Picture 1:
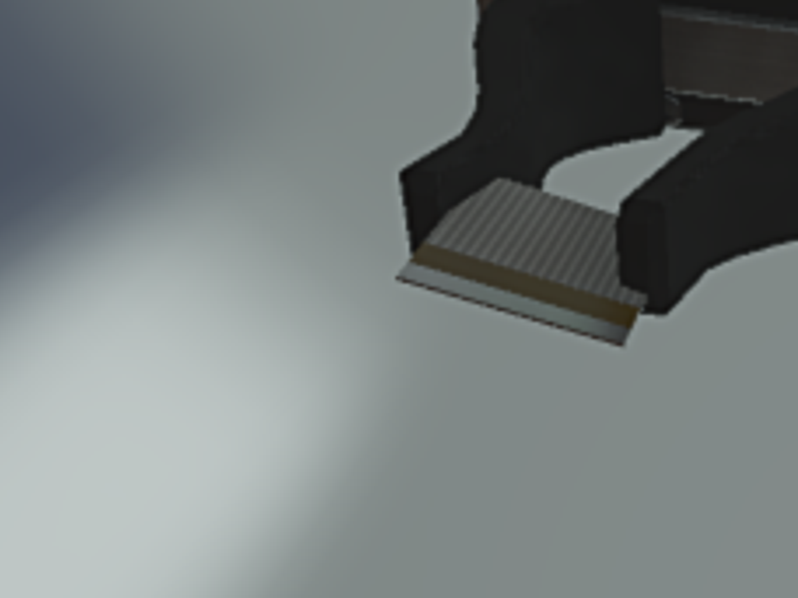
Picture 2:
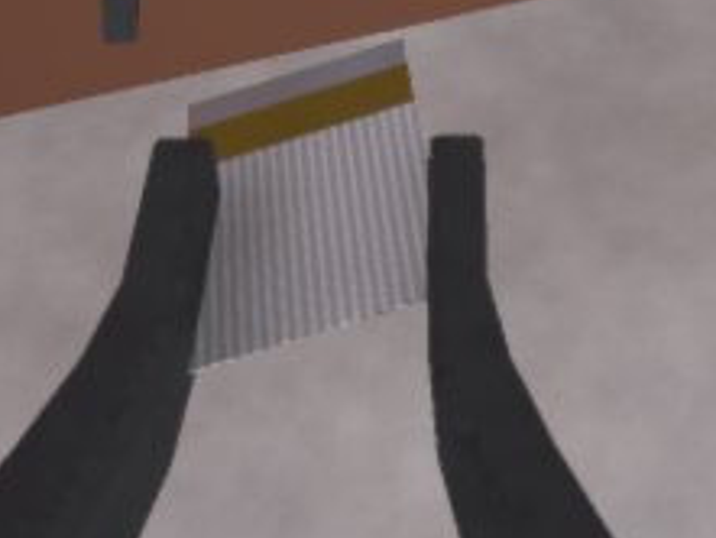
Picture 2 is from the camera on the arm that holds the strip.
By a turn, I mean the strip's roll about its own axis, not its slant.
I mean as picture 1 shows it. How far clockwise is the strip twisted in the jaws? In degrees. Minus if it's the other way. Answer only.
+14
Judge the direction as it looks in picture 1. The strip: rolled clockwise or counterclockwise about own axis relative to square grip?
clockwise
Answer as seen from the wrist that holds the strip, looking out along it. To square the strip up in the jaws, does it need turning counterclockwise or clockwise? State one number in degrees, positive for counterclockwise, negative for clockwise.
-14
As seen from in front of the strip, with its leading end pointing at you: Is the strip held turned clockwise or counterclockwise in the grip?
clockwise
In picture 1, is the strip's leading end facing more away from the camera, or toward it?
toward
